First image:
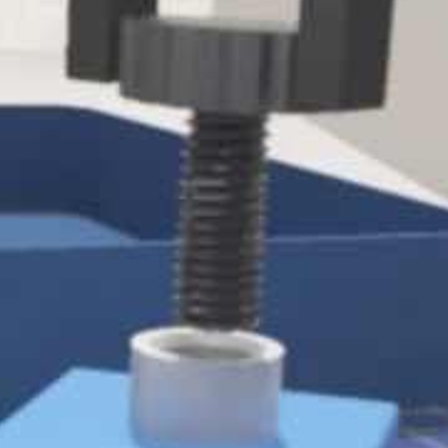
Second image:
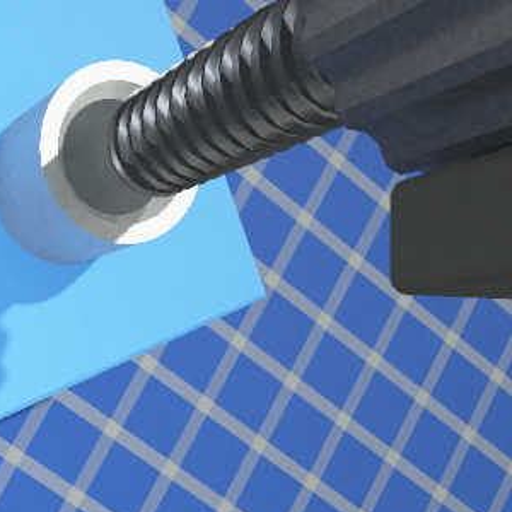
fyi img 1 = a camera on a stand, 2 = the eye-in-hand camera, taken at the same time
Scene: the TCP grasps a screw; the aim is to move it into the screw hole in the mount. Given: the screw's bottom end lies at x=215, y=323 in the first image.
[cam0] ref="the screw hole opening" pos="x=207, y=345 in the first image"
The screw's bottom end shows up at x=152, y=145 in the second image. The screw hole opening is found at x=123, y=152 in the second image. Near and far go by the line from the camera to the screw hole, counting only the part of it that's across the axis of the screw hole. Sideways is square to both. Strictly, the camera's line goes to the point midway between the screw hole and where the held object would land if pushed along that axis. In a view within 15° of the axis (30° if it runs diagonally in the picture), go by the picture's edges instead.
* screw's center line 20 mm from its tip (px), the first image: x=224, y=174
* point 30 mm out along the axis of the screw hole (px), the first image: x=221, y=119
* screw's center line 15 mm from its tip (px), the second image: x=275, y=80
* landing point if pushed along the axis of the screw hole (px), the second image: x=134, y=154
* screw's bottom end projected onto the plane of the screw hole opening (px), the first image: x=214, y=344
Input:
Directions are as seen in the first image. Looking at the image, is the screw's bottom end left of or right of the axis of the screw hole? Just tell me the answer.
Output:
right
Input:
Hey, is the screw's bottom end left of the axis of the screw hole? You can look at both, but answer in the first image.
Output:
no
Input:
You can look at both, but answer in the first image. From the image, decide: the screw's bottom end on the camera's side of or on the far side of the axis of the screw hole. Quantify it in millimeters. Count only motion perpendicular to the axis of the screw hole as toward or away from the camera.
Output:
far side, 1.1 mm
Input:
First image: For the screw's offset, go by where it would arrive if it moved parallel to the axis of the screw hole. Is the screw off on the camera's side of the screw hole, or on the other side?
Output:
the other side
